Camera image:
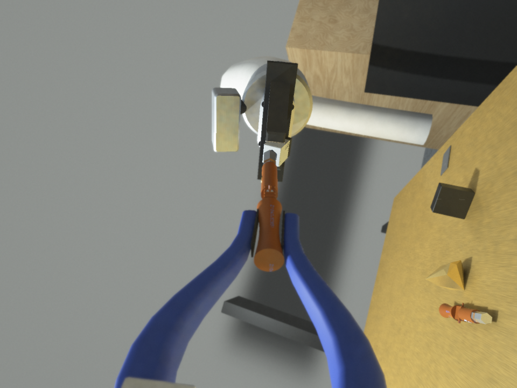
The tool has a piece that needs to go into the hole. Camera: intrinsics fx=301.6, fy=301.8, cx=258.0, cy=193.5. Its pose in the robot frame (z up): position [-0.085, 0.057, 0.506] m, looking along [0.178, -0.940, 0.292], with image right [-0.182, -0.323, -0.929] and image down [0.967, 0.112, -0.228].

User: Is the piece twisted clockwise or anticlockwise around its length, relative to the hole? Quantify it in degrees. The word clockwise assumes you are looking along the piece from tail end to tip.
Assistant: anticlockwise, 2°
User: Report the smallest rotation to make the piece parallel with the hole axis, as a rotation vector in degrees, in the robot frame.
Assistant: [21, -9, 6]
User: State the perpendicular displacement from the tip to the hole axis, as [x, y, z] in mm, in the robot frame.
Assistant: [5.3, -2.3, 3.4]
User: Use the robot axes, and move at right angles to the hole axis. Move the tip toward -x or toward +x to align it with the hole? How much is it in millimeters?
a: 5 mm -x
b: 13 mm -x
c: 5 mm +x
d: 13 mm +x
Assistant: c
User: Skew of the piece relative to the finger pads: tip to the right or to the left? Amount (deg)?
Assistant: left, 4°
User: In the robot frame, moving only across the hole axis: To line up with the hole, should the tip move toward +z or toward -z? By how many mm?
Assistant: +z, 3 mm
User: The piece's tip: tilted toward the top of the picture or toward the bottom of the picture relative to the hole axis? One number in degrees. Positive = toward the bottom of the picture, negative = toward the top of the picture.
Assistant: -7
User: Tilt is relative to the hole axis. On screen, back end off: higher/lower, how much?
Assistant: Lower, 7°
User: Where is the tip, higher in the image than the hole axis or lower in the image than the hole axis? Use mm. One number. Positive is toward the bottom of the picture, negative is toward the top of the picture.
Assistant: -6
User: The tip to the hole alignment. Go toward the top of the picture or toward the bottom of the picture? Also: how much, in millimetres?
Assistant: down, 6 mm
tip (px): (269, 155)
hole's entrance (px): (271, 155)
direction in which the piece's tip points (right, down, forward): [0.03, -0.60, 0.80]
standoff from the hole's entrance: 13 mm
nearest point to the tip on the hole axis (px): (264, 162)
